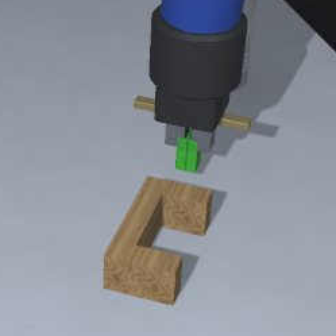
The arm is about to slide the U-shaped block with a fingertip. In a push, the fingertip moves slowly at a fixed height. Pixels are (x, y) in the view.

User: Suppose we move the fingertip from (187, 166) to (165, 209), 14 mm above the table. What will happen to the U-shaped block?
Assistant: It slides along with almost no turn.
